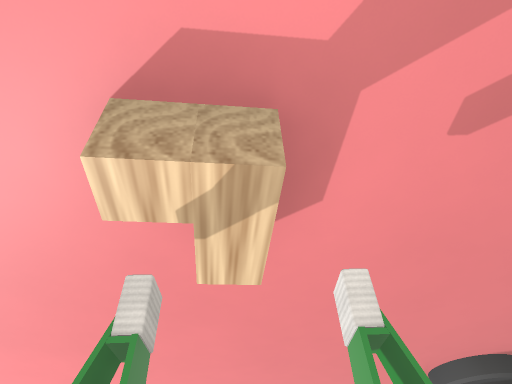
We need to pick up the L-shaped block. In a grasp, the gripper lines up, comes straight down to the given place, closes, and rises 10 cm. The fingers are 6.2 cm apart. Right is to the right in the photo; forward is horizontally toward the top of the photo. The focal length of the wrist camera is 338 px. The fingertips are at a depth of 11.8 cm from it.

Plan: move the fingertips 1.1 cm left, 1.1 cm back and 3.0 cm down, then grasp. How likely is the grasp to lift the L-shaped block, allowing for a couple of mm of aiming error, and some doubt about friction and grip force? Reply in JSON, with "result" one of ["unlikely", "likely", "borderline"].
{"result": "likely"}
